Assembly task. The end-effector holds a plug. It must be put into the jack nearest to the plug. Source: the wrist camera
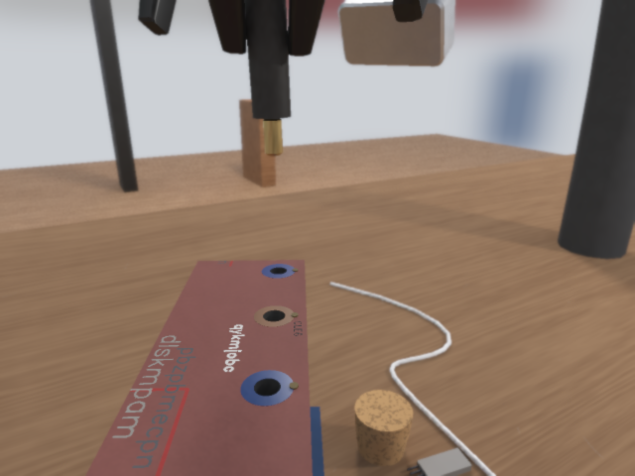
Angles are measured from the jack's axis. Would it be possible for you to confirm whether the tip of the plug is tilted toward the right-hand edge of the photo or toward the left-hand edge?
It is tilted toward the right-hand edge.

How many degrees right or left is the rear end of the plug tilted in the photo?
2° left.

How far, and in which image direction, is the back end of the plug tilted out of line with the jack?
2° to the left

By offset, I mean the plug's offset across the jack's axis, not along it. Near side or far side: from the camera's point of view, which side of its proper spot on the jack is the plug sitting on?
Near side
